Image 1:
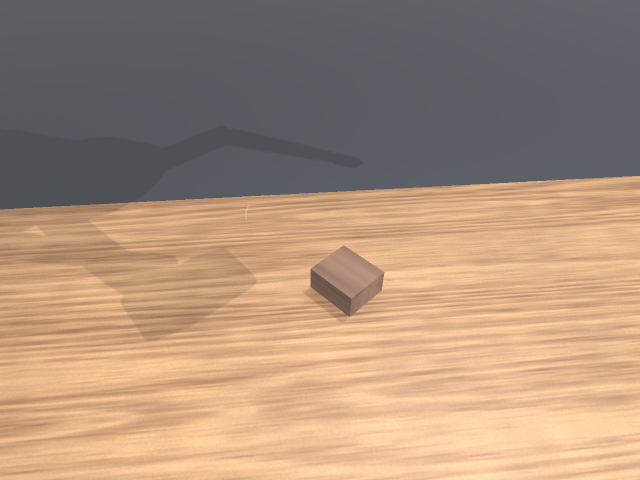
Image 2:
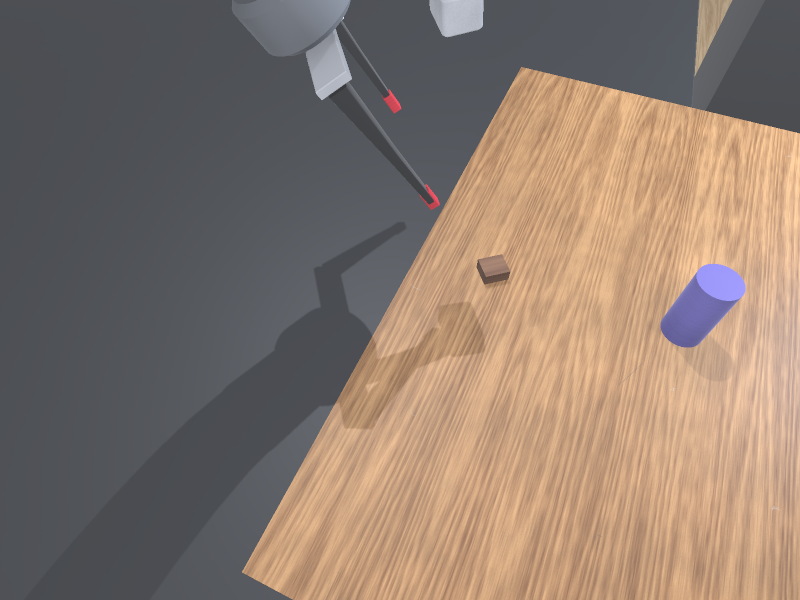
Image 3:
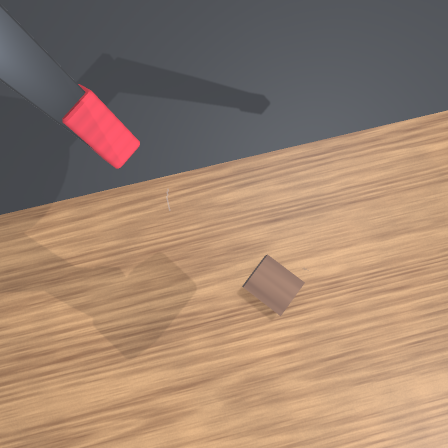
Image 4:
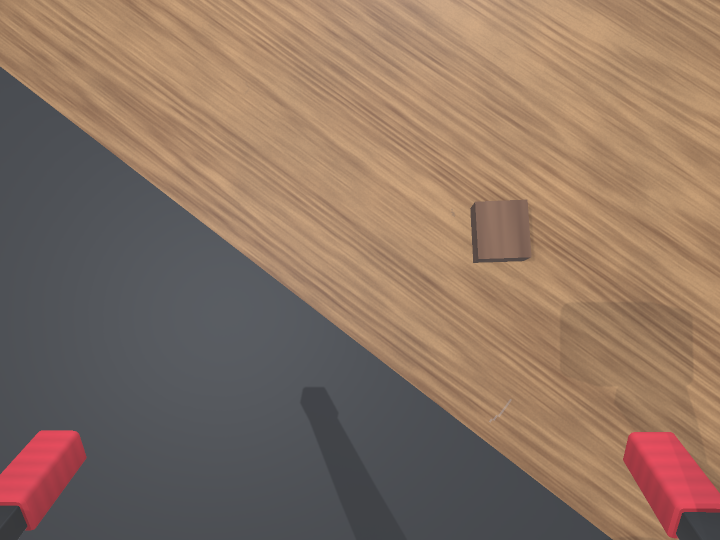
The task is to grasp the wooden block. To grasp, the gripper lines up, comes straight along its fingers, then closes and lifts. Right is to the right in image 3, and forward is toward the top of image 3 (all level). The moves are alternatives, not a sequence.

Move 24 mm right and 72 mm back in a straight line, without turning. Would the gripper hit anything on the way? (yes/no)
no

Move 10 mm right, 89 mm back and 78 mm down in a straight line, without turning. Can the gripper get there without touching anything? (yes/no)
yes
